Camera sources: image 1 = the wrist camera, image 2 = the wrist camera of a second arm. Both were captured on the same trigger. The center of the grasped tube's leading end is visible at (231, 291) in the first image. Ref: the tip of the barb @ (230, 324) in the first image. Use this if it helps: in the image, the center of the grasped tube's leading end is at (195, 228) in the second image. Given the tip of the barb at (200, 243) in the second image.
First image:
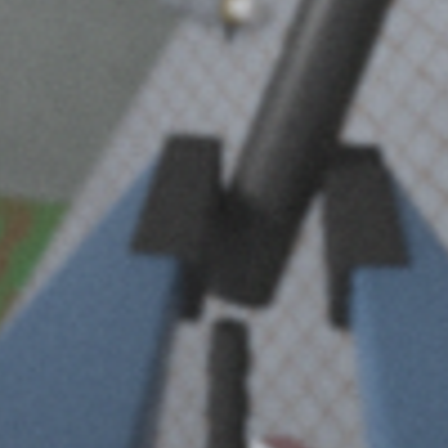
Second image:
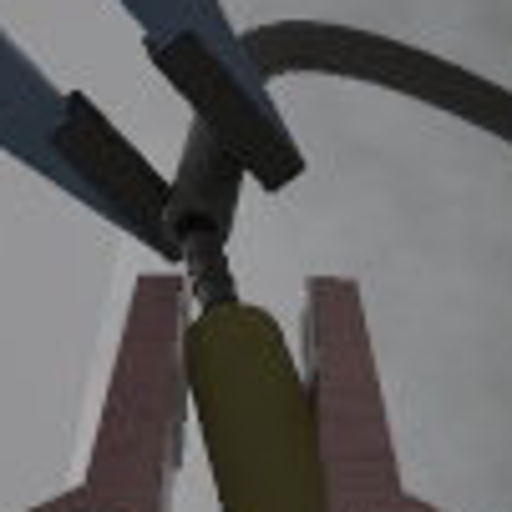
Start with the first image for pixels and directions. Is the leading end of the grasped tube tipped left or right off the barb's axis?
left
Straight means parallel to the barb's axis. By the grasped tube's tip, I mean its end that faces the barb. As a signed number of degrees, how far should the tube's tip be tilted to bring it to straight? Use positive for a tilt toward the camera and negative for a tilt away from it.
-3°
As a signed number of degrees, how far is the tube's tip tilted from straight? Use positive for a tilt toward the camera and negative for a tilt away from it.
+3°
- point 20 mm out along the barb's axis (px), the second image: (181, 181)
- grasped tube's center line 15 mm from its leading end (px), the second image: (210, 172)
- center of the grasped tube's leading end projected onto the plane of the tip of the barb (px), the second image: (200, 243)
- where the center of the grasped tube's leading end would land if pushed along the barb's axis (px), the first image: (230, 324)
